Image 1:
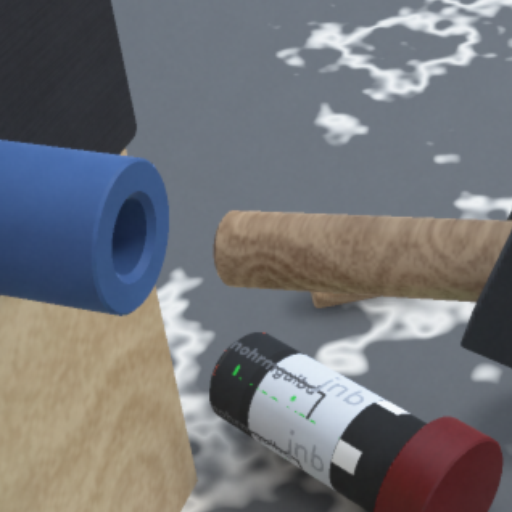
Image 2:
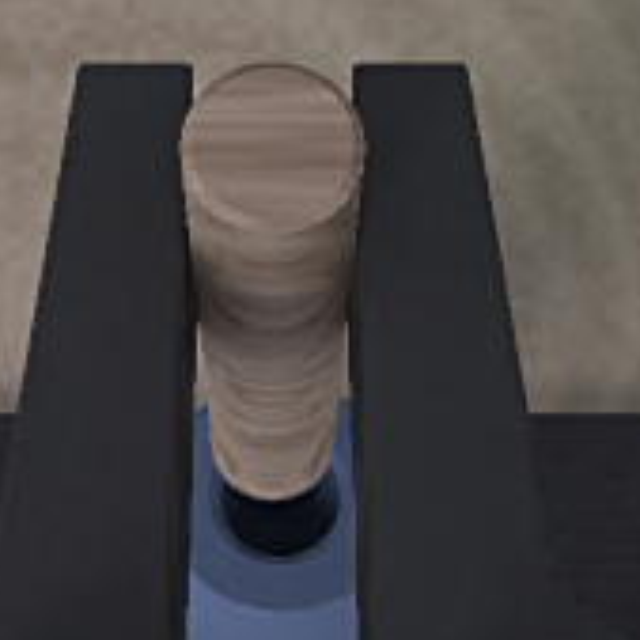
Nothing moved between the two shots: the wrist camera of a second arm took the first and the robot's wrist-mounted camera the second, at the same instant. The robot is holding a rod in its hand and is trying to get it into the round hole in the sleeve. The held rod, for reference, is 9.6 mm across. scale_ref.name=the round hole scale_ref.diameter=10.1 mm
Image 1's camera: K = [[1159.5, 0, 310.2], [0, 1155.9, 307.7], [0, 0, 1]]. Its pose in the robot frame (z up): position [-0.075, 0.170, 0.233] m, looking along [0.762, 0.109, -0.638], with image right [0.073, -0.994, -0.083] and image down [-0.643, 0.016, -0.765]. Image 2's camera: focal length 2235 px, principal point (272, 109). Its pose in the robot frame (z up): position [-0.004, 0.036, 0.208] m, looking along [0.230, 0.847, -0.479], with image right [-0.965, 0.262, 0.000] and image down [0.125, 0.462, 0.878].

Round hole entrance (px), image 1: (134, 237)
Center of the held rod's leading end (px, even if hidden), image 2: (272, 440)

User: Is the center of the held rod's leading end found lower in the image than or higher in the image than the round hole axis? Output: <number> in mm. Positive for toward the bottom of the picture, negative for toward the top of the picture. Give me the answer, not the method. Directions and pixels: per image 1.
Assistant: 0
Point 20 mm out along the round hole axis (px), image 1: (280, 259)
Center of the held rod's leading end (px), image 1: (228, 248)
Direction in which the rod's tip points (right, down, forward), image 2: [0.00, 0.38, 0.93]
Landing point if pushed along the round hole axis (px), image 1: (137, 234)
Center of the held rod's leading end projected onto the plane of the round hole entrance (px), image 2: (272, 494)
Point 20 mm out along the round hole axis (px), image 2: (282, 407)

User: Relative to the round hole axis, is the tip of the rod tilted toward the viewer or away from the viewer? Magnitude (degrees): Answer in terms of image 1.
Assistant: Away, 4°

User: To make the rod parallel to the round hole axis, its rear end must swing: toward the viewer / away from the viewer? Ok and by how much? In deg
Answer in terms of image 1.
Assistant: Away, 4°
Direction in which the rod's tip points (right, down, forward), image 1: [-0.92, -0.07, 0.38]
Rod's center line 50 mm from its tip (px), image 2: (272, 231)
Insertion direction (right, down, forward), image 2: [0.00, 0.48, 0.88]
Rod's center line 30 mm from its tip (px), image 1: (462, 260)
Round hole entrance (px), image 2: (280, 494)

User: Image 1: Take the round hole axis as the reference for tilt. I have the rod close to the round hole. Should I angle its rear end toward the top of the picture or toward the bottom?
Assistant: Bottom

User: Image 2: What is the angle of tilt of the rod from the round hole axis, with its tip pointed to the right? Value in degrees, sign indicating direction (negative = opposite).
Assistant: 0
